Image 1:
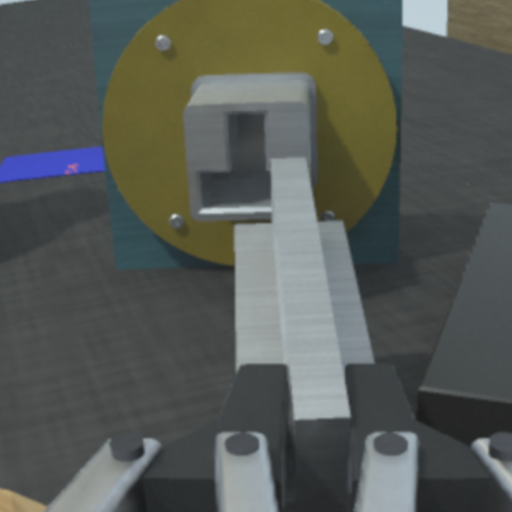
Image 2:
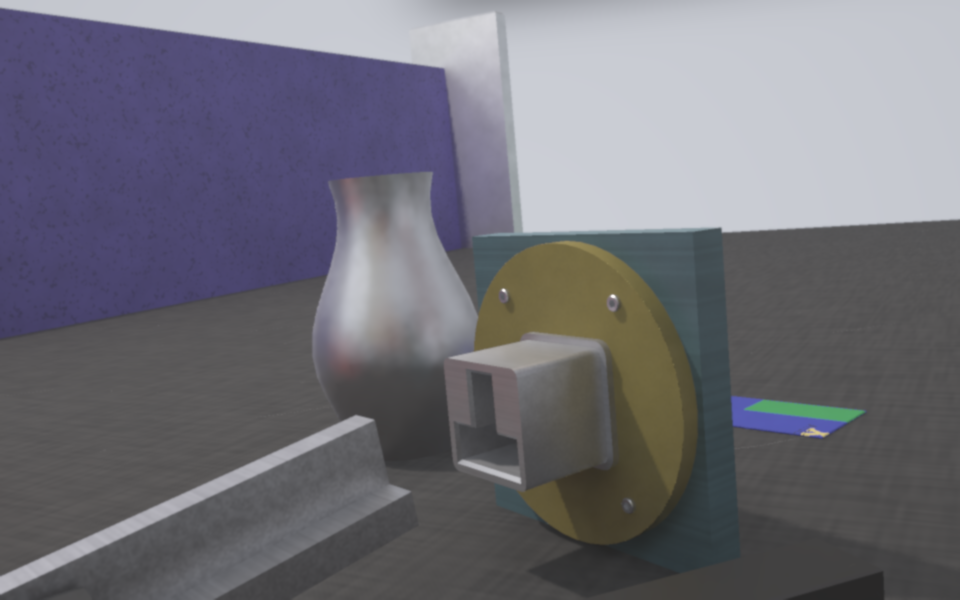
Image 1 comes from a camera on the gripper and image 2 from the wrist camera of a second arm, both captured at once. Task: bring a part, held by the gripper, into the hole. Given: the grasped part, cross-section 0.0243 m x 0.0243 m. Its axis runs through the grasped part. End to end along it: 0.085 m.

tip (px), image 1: (288, 207)
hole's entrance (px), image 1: (247, 162)
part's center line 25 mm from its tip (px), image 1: (295, 265)
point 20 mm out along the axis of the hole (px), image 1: (241, 184)
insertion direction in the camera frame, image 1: [0.00, -0.52, 0.85]
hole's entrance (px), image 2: (483, 422)
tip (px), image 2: (376, 466)
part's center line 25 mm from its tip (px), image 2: (283, 513)
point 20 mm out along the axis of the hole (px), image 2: (421, 439)
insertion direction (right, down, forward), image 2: [0.80, -0.14, 0.59]
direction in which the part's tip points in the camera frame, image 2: [0.72, -0.29, 0.63]
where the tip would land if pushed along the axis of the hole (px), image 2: (510, 426)
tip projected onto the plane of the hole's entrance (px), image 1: (293, 158)

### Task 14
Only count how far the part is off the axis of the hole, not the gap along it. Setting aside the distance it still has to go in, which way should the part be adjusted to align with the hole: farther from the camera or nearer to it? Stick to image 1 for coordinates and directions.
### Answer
Farther

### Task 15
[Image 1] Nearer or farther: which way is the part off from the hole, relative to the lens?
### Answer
Nearer

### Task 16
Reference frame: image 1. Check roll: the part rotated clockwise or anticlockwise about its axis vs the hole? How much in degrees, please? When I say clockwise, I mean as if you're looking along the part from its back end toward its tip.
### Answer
0.9 degrees clockwise

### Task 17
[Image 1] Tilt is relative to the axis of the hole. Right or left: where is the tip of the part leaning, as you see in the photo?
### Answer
left

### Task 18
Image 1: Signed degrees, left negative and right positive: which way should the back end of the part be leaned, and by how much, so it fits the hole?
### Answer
-6.1°

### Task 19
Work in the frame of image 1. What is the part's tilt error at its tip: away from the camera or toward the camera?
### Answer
The tip is off by 7.2° toward the camera.

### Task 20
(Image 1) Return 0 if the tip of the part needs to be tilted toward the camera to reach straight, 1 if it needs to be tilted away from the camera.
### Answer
1

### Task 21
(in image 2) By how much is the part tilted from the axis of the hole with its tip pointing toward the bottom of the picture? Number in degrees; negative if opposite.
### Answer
-9.2

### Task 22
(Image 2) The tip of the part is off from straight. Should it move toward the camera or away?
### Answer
toward

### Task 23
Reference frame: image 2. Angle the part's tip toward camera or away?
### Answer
toward
